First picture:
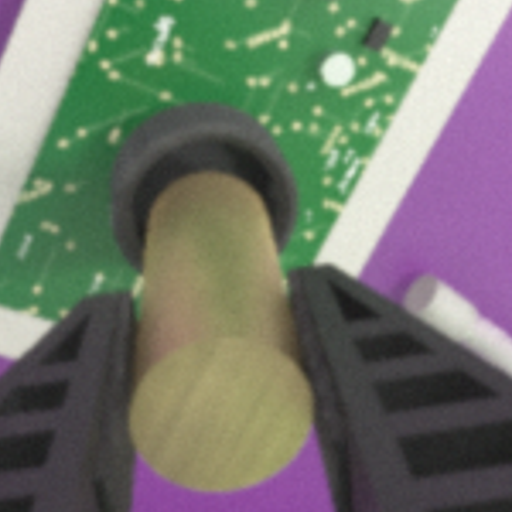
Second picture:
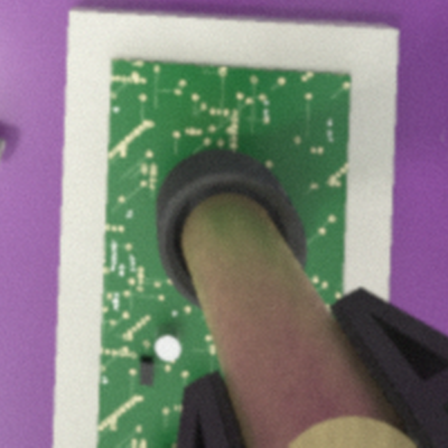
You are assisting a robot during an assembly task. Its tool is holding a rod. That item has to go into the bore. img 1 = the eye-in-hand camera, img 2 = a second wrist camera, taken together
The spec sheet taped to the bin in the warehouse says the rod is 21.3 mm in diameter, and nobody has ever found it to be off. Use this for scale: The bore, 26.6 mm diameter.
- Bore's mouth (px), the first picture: [207, 213]
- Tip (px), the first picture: [208, 227]
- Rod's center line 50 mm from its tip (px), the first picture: [221, 401]
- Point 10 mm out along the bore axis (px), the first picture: [215, 238]
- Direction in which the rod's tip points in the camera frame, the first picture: [-0.12, -0.32, 0.94]
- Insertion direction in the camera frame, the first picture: [-0.22, -0.36, 0.91]
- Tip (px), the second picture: [228, 239]
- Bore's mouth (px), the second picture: [231, 246]
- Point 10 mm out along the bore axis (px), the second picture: [241, 275]
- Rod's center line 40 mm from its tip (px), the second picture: [306, 403]
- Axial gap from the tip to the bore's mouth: 1 mm
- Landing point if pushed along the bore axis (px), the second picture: [227, 236]
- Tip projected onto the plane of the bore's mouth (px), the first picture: [207, 224]
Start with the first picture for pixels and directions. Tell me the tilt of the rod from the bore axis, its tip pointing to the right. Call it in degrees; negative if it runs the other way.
5
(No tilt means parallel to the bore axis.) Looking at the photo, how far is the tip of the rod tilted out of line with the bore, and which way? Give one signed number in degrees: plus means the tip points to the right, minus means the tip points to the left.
5°
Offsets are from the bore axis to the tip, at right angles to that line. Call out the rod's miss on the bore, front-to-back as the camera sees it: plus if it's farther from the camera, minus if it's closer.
+2 mm
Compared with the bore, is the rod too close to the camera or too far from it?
Too far
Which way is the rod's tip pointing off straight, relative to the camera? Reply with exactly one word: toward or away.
away
